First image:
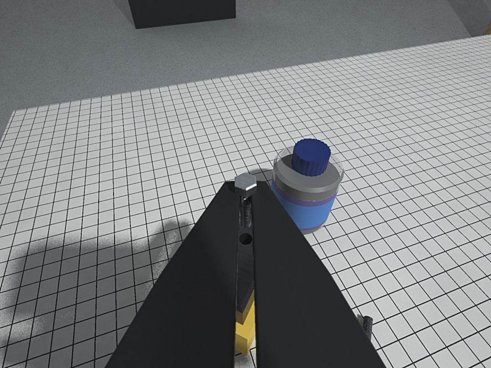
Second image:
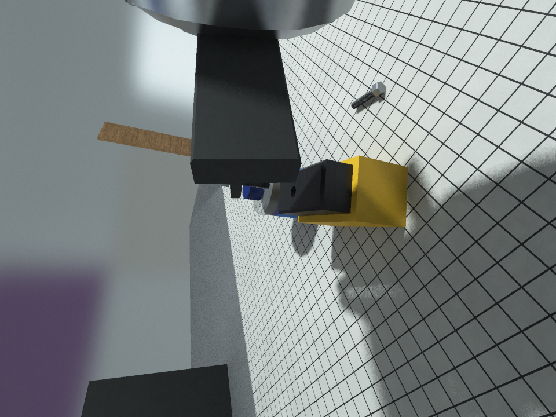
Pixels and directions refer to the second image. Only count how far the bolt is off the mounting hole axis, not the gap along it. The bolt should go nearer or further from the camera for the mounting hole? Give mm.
Further, 2 mm.

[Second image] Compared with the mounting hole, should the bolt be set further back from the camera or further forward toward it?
Further back

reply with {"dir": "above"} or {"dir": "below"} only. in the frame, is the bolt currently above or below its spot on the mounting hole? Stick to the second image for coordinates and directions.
{"dir": "above"}
